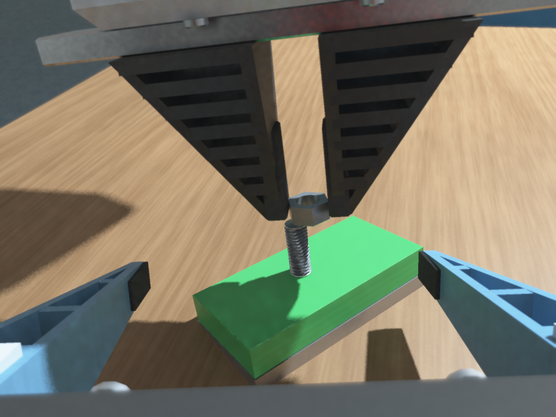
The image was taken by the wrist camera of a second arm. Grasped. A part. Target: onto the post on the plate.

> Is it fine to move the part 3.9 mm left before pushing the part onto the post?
No. Swing the part's rear end 2 deg towards the camera, pivoting on its leading end. Then make that move, and push it straight on.
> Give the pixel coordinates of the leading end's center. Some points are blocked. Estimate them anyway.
(309, 217)
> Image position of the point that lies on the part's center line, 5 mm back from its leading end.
(307, 200)
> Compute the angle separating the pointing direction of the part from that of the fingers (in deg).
0
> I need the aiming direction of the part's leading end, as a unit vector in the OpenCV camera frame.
[0.12, 0.90, 0.42]
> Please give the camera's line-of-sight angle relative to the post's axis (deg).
61
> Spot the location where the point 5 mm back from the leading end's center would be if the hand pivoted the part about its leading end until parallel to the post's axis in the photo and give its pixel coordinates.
(308, 200)
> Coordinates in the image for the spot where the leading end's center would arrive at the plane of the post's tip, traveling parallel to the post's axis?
(310, 221)
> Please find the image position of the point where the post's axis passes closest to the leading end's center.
(294, 219)
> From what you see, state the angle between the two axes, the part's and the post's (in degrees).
2
